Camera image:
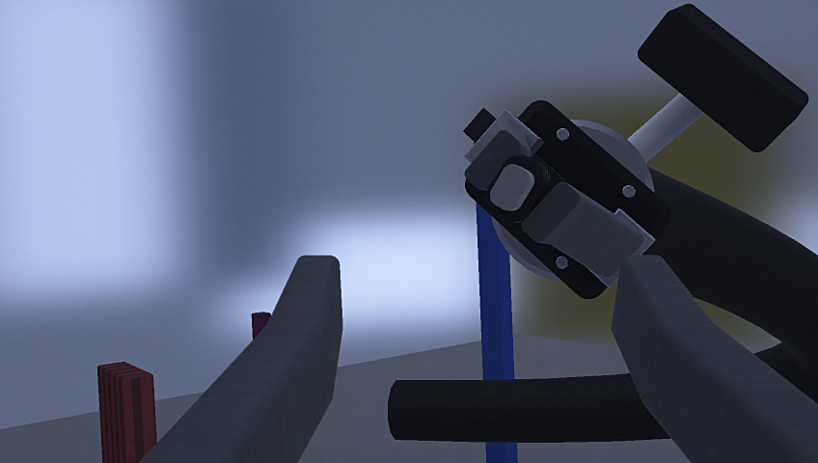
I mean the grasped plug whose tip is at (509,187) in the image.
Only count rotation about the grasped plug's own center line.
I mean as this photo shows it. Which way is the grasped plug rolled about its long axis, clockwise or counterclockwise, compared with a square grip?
counterclockwise
